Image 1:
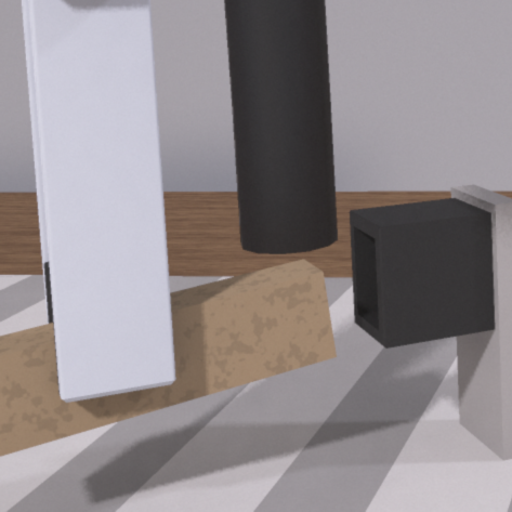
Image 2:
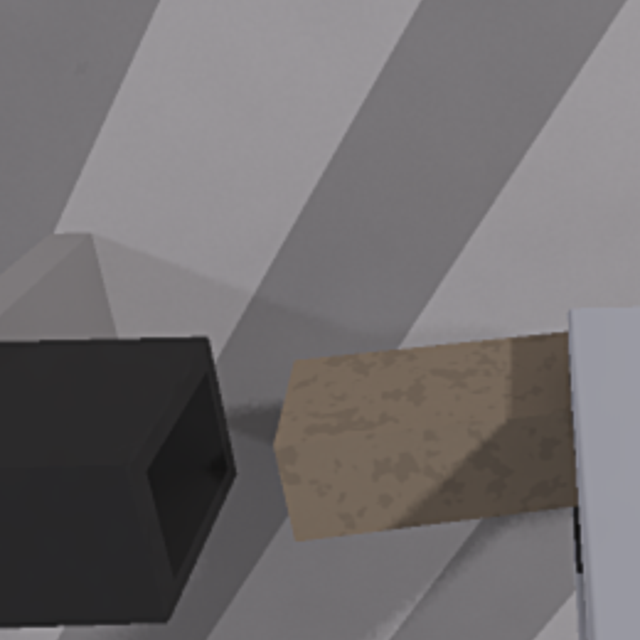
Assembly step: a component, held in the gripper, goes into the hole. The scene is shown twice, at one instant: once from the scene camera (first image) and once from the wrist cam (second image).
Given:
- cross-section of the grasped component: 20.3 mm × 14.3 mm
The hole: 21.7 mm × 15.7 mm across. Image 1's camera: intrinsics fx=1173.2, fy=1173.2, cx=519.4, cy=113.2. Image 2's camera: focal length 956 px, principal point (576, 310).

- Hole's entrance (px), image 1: (366, 277)
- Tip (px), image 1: (319, 307)
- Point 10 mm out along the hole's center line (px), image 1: (324, 283)
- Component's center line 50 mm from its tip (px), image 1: (95, 368)
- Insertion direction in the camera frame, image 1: [0.90, -0.08, 0.43]
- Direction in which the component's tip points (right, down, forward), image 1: [0.87, -0.19, 0.45]
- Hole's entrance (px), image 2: (191, 470)
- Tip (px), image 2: (294, 446)
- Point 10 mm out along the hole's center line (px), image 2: (273, 468)
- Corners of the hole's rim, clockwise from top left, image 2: (207, 370), (227, 469), (174, 581), (146, 471)
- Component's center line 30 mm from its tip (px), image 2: (526, 420)
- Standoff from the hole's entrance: 11.1 mm
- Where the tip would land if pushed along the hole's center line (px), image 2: (207, 449)
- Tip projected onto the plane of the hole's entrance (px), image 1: (366, 300)
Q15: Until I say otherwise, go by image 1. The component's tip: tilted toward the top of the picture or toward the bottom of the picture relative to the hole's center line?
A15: Up
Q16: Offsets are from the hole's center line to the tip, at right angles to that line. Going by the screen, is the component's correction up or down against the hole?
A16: The correction is up on the screen.
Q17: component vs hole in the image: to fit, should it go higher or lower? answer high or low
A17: high
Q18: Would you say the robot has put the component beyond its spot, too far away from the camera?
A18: Yes
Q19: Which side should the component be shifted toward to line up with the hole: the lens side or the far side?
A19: the lens side
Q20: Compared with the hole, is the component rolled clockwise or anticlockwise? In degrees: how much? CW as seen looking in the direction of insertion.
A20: 0°
